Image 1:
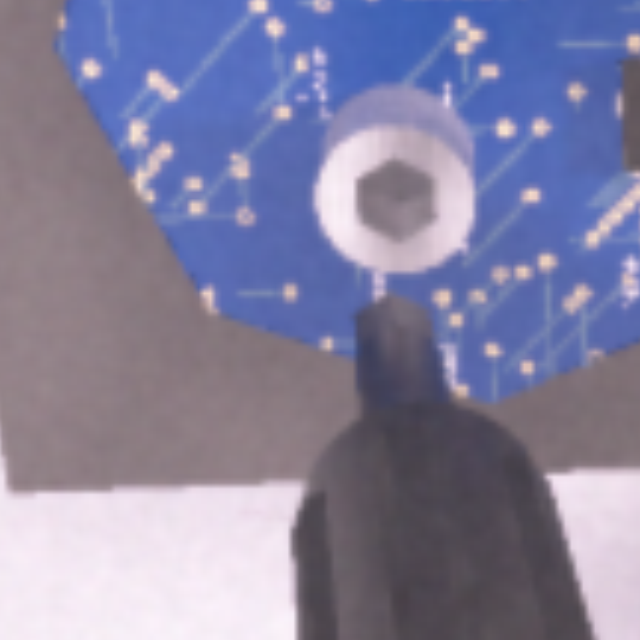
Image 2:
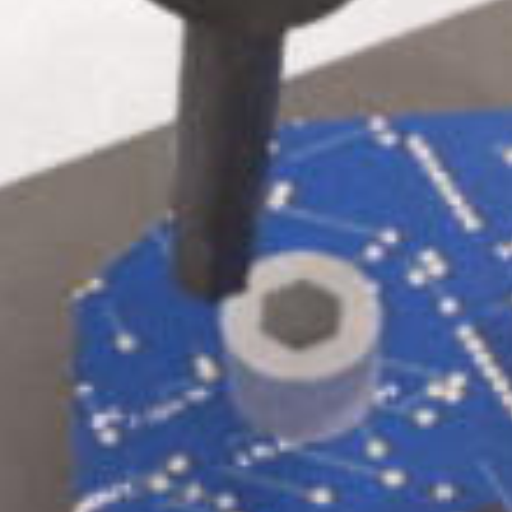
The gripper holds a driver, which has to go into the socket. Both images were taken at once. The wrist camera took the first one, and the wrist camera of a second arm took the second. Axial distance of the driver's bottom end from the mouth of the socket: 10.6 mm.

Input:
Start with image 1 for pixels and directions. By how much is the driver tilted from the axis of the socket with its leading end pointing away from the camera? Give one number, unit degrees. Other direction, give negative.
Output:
5.8
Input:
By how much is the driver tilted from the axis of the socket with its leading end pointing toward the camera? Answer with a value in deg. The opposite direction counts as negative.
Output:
-5.8
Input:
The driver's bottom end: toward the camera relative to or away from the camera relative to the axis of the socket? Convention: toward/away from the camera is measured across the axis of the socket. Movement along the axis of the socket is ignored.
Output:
Away
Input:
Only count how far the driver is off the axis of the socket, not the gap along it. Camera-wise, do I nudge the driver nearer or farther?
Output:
nearer
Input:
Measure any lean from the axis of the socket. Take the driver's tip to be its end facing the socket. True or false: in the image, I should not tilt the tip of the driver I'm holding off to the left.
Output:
True
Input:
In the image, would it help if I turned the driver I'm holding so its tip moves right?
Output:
Yes
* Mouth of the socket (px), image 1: [396, 200]
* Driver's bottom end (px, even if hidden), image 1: [392, 330]
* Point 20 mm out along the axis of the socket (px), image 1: [390, 291]
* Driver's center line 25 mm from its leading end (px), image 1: [410, 434]
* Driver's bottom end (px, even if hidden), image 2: [210, 272]
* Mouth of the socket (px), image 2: [300, 314]
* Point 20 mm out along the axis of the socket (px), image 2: [294, 174]
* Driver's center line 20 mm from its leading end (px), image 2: [224, 127]
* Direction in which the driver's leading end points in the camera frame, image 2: [-0.09, 0.52, 0.85]
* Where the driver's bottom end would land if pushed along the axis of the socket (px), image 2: [217, 342]
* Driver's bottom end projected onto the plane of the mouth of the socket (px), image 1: [395, 281]
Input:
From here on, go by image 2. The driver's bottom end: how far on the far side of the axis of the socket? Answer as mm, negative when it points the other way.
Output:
-2.4
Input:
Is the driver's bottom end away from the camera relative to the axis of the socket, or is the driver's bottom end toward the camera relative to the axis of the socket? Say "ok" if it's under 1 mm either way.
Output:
Toward
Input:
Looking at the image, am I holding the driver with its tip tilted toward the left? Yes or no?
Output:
Yes
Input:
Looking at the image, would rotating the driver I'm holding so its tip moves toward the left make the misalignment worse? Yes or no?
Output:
Yes
